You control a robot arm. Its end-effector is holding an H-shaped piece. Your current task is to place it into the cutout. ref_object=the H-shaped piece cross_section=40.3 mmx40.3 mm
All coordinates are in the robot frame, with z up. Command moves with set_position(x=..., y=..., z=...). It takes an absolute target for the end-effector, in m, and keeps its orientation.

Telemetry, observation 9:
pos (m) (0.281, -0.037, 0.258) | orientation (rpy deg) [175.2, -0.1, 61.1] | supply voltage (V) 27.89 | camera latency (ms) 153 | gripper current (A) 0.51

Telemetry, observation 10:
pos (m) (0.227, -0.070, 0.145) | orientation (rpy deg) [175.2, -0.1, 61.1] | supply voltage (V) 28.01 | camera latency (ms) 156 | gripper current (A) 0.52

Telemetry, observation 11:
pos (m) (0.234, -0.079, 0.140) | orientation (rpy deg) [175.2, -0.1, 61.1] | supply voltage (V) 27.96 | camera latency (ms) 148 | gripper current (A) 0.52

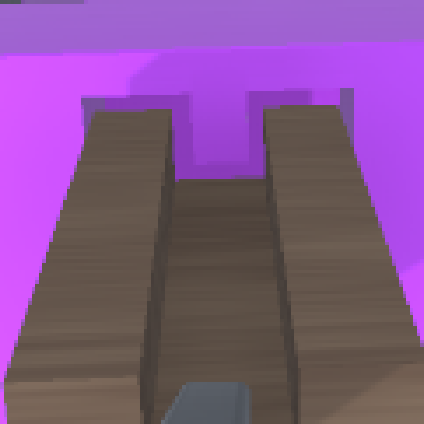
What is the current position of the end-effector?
(0.234, -0.079, 0.140)

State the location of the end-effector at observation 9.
(0.281, -0.037, 0.258)
